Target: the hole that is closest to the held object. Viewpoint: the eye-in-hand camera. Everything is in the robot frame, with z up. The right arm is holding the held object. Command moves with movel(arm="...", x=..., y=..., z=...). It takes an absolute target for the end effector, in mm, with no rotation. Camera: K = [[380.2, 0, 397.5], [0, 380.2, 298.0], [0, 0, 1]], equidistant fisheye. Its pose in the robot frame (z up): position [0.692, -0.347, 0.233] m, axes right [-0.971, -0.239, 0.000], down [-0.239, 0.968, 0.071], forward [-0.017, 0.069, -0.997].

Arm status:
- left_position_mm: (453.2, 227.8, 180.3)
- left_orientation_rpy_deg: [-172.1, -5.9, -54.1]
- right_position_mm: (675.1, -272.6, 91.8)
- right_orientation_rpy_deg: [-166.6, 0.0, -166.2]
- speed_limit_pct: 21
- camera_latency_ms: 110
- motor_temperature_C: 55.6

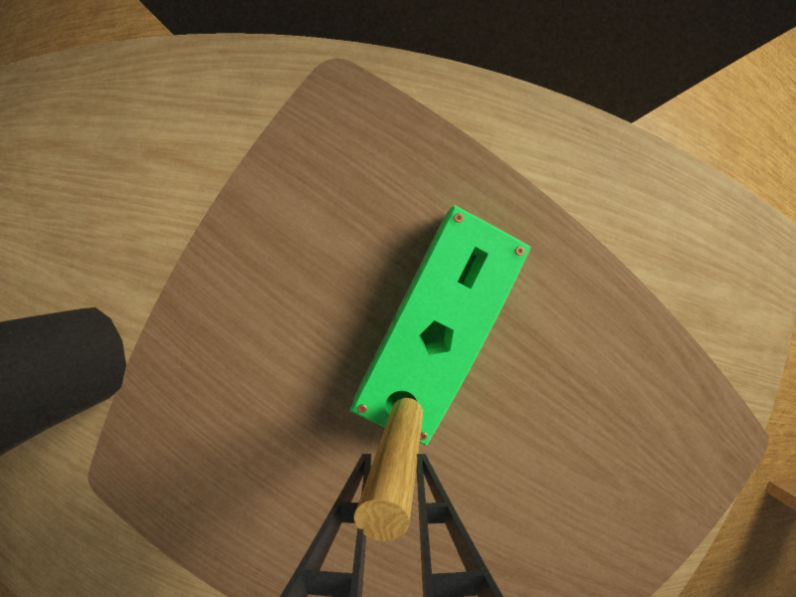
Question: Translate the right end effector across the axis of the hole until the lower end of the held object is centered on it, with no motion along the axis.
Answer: movel(arm="right", x=678.5, y=-274.4, z=91.8)
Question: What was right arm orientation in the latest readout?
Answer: [-166.6, 0.0, -166.2]
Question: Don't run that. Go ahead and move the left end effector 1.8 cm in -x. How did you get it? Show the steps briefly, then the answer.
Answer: Now at (453.2, 227.8, 180.3)
Move by (-18.0, 0.0, 0.0)
x: 453.2 - 18.0 = 435.2
y: 227.8 + 0.0 = 227.8
z: 180.3 + 0.0 = 180.3
Answer: movel(arm="left", x=435.2, y=227.8, z=180.3)
